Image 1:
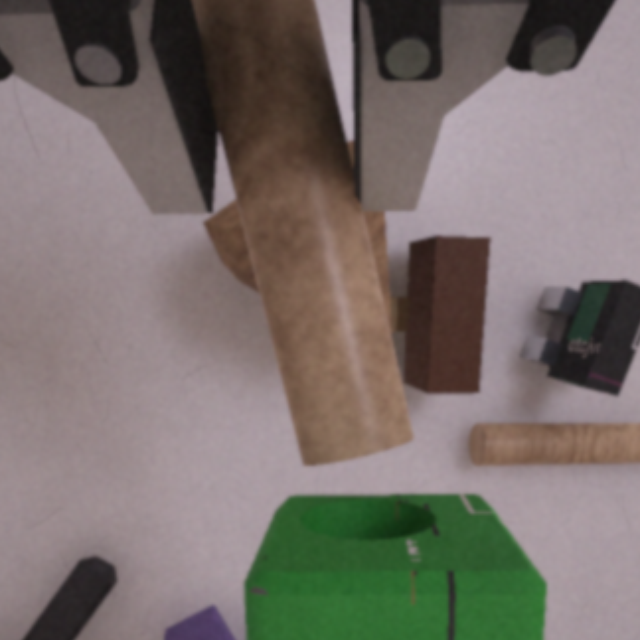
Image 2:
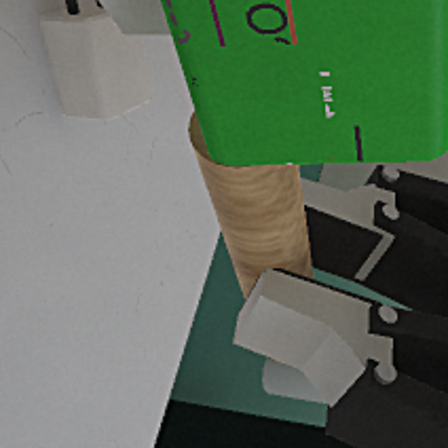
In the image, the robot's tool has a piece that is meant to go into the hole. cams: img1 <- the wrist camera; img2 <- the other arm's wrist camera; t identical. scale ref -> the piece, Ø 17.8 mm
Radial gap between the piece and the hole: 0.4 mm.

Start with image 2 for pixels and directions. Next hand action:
Swing the piece's tail end 14° closer to the camera, pivoting on its tip. Move the piece 13 mm right and 5 mm closer to the camera. Then push it straight in.
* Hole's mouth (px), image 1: [368, 517]
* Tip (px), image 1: [358, 451]
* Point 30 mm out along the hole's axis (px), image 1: [367, 290]
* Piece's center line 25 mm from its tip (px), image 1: [319, 290]
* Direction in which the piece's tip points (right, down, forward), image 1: [0.23, 0.96, 0.13]
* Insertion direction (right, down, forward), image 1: [0.01, 0.97, 0.23]
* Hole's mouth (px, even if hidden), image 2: [314, 95]
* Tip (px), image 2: [240, 125]
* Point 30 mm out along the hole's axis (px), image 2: [334, 227]
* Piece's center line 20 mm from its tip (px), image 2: [256, 193]
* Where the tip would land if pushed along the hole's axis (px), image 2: [232, 92]
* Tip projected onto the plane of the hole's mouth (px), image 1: [358, 491]
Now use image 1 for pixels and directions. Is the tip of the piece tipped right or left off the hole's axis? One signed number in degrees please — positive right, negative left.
13
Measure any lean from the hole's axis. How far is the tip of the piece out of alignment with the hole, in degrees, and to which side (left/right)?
13 degrees, right
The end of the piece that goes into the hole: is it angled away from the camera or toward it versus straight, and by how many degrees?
Toward the camera, 5°
